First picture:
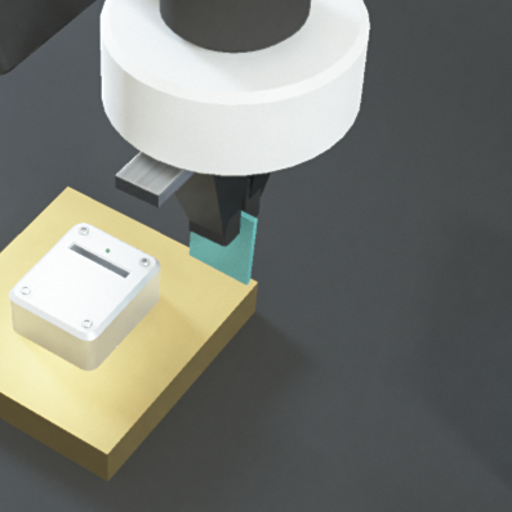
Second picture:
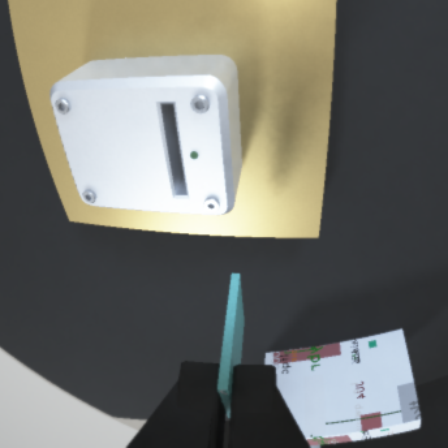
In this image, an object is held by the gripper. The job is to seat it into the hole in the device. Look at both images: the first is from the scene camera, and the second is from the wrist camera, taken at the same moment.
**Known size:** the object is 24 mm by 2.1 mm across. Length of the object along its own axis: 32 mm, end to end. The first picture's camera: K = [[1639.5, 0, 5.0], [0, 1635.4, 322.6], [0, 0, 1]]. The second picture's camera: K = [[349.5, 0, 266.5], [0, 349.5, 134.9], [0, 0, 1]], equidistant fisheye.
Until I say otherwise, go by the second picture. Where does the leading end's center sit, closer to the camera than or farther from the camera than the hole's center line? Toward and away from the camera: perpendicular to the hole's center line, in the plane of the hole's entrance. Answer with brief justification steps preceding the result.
The second picture: leading end at [238, 298], hole at [173, 154]
The first picture: leading end at [219, 268], hole at [99, 259]
Let g be the gap along the axis, d the offset away from the second picture's camera, and s the offset to the right in the second picture
s ≈ 25.2 mm
In the second picture it looks 27.9 mm out along the axis: 0.58 g + 0.78 d - 0.21 s = 27.9
In the first picture it looks -4.2 mm out along the axis: 0.67 g - 0.6 d + 0.44 s = -4.2
Solving: g = 9.2 mm, d = 35.7 mm
Answer: Farther

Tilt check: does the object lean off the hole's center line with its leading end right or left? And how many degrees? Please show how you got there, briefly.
Leading end at [238, 298]
30 mm back along its center line: [228, 398]
If it were straight, that would be at [225, 397]
The difference has a component of 3.1 px right
At about 4.35 px/mm, that's 3.1 / 4.35 = 0.7 mm
Its rear end leans asin(0.7 / 30) = 1° that way, so its leading end points left
Answer: 1 degree left
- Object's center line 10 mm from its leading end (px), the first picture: [221, 249]
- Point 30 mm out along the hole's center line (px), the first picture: [98, 201]
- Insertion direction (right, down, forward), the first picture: [0.06, 0.64, 0.77]
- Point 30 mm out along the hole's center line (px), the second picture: [126, 246]
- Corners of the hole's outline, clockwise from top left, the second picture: [159, 104], [172, 104], [186, 197], [175, 196]
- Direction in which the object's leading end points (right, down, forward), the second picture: [0.03, -0.48, 0.88]
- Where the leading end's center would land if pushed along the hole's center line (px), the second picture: [241, 274]
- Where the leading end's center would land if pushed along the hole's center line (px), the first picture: [218, 285]

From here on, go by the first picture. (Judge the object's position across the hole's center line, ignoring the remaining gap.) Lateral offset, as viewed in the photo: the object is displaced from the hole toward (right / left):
Right
